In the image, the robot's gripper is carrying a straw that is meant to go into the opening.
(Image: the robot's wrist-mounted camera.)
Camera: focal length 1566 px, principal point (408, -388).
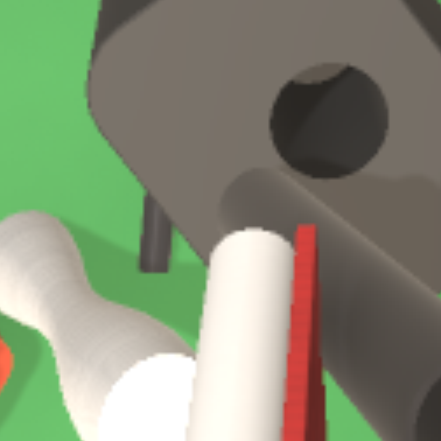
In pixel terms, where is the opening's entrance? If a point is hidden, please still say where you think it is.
(329, 121)
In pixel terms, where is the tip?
(261, 213)
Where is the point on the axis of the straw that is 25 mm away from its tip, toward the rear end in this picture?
(309, 262)
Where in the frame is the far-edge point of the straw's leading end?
(270, 258)
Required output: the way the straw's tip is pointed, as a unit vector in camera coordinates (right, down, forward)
[-0.26, 0.19, 0.95]
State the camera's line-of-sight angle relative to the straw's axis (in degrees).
13.9
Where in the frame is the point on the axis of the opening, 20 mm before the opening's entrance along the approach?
(346, 198)
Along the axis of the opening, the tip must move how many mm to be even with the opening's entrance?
16.3 mm
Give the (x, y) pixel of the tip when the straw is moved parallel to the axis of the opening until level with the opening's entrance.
(254, 149)
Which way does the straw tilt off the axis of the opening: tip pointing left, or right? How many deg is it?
9.7° left
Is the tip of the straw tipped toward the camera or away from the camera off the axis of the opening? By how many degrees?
13.9° away
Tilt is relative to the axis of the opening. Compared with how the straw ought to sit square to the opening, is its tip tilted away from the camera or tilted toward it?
Away from the camera
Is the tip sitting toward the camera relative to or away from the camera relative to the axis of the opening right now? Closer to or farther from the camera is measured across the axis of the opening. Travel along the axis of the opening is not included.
away
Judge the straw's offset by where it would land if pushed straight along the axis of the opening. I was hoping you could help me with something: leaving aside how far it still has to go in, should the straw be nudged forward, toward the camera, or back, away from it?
forward
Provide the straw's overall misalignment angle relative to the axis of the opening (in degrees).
16.8
